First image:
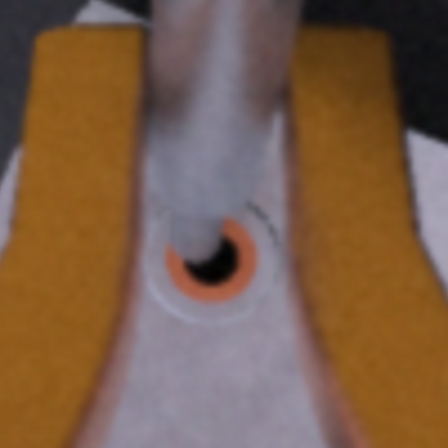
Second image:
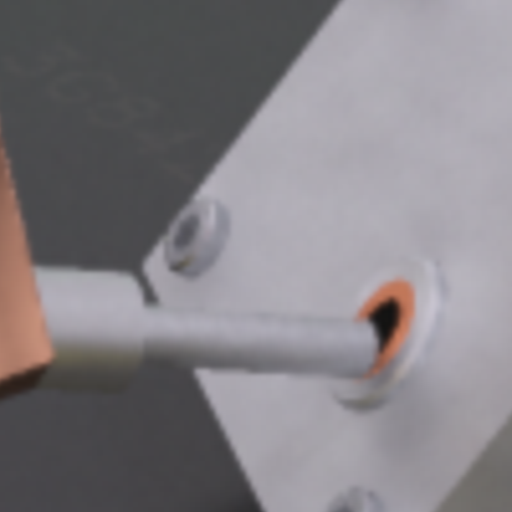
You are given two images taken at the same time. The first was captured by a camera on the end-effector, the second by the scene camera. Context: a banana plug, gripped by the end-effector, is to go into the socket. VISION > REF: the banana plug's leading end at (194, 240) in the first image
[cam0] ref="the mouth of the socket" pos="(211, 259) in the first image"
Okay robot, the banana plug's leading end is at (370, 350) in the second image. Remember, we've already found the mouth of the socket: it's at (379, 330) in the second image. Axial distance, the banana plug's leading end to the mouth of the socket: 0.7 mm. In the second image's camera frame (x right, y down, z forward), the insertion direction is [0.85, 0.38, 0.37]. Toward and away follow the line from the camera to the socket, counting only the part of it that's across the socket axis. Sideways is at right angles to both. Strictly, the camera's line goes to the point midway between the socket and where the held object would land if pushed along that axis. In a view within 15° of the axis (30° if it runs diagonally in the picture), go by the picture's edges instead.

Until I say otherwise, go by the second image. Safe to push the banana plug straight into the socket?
No. Swing the banana plug's rear end 22° toward the top of the picture, pivoting on its tip. Shift the banana plug 1 mm toward the top of the picture and 1 mm away from the viewer. Then push it straight in.
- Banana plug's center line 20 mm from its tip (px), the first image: (206, 155)
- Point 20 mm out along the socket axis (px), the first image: (208, 285)
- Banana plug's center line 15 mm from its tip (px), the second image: (162, 336)
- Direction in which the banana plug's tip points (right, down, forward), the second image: [0.96, 0.03, 0.26]
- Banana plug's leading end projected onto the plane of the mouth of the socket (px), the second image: (377, 354)
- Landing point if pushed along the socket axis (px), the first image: (195, 239)
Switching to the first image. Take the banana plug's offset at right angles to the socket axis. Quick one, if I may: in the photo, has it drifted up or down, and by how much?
Up, 2 mm
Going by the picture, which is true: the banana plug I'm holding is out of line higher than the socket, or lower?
higher
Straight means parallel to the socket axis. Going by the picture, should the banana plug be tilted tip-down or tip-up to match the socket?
tip-up
